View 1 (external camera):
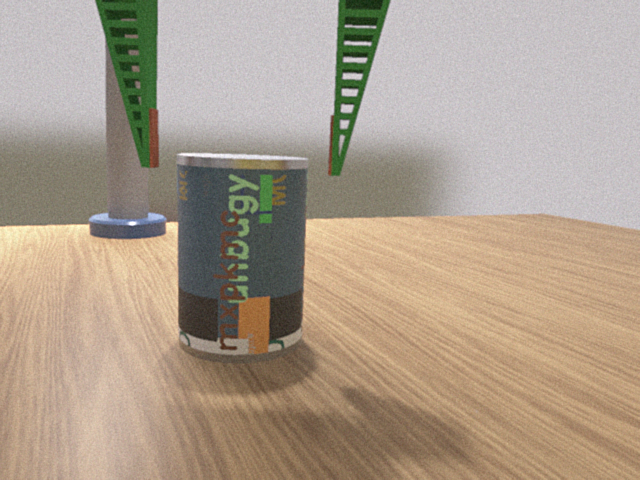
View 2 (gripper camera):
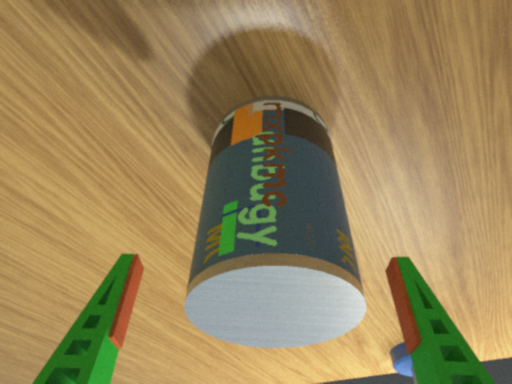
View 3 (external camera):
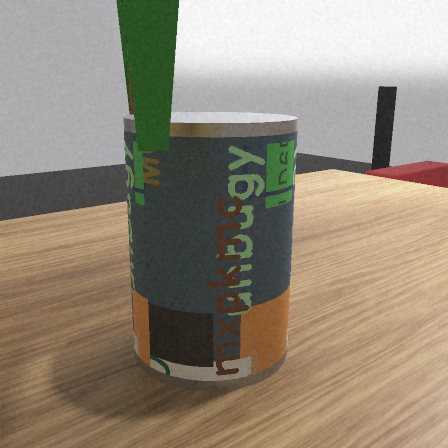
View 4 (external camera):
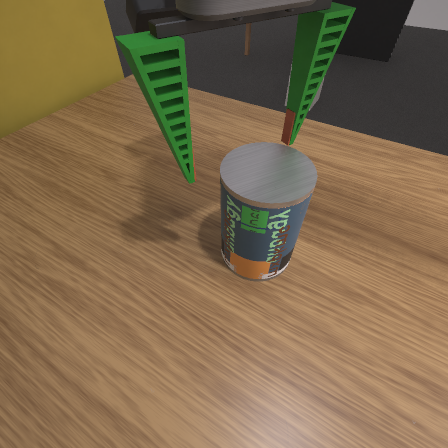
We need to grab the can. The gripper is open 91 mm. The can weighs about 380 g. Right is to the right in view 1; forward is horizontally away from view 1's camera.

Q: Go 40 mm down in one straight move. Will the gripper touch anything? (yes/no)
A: no
